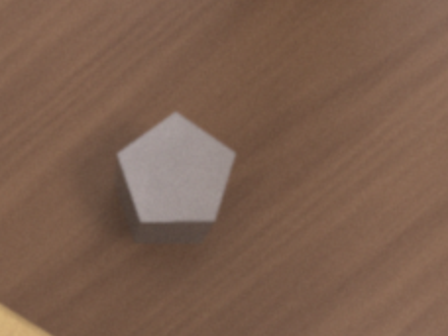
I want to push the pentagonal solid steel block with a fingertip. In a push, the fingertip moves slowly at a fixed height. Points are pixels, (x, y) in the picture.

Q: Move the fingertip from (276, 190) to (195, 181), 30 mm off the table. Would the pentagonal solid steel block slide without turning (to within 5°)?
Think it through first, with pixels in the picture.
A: In the picture, it goes mostly left.
The center of mass is at (172, 185). Projected to the push's height, it's at (174, 178).
The push's line passes through the center of mass.
Pushing left, through the center of mass, slides it with almost no turn.
Answer: Yes.
